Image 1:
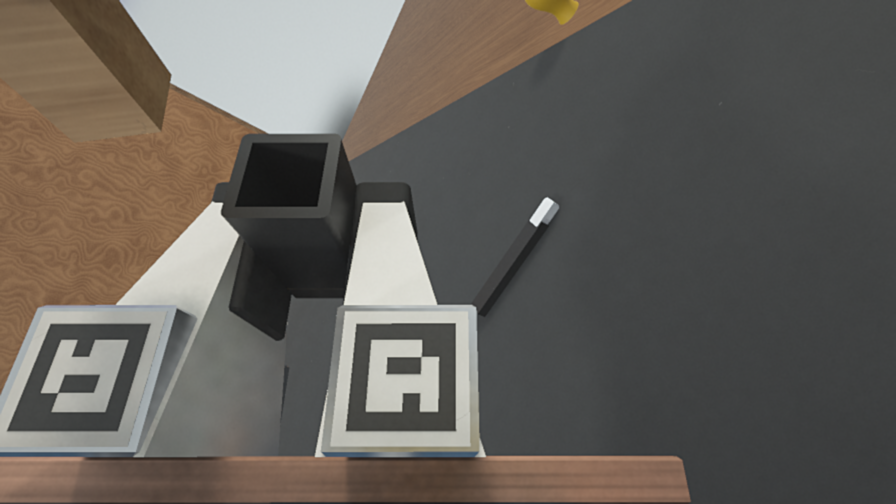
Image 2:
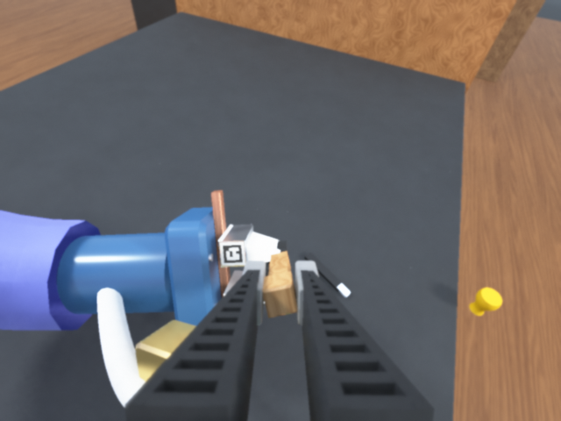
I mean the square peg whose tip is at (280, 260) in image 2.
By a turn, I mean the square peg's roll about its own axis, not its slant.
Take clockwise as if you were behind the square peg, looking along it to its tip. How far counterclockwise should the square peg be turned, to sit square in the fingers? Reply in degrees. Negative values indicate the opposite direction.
-13

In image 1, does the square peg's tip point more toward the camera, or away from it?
Away

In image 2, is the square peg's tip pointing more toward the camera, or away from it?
Away
